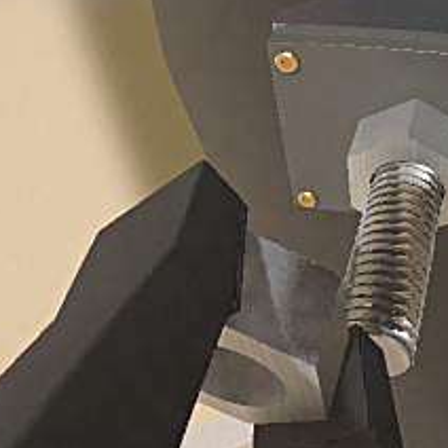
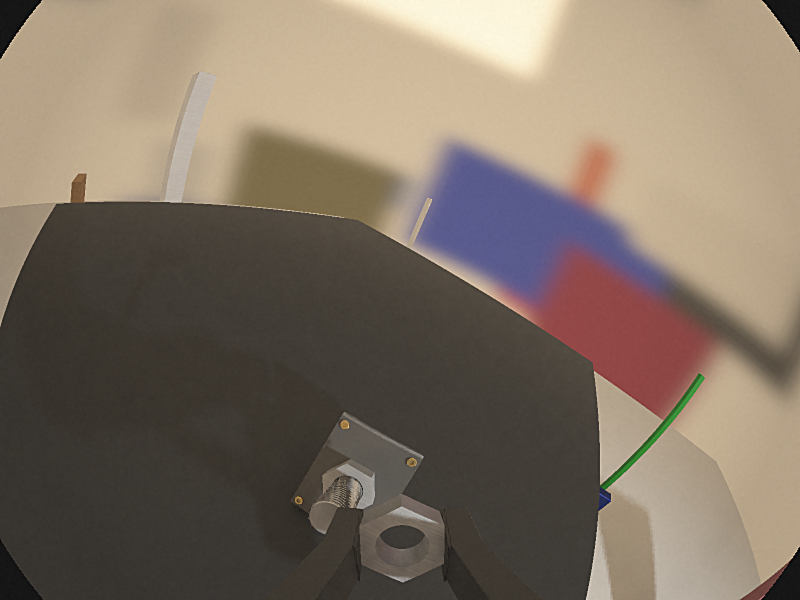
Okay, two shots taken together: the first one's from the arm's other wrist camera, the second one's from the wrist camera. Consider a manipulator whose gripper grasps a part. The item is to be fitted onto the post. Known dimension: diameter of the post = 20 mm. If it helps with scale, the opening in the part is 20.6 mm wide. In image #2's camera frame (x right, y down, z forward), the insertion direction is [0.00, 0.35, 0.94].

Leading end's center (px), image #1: (257, 294)
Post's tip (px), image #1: (368, 356)
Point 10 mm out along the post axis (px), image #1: (359, 396)
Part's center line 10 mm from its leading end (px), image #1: (239, 341)
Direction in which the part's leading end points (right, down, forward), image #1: [0.23, -0.75, 0.63]
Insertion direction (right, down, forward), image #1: [0.22, -0.75, 0.62]
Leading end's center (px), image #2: (402, 530)
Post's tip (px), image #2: (327, 519)
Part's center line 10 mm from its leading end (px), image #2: (402, 539)
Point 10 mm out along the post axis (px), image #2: (322, 526)
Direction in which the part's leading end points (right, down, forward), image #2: [0.00, 0.35, 0.94]
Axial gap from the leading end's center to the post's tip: 8.5 mm
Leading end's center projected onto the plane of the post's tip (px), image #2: (402, 523)
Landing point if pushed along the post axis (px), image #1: (271, 257)
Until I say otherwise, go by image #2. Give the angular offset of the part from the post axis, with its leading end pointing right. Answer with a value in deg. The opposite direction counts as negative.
0
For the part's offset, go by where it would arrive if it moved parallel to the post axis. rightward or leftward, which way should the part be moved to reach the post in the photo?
leftward
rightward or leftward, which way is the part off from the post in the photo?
rightward
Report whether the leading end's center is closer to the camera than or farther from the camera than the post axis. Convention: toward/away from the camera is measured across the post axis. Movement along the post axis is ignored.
Closer
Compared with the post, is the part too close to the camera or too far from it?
Too close
